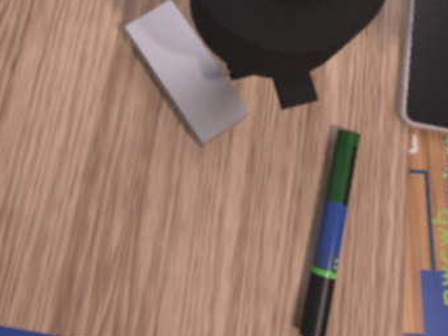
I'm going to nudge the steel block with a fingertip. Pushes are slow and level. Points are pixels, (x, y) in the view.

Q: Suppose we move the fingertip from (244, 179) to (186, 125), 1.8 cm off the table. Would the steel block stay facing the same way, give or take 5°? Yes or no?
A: No
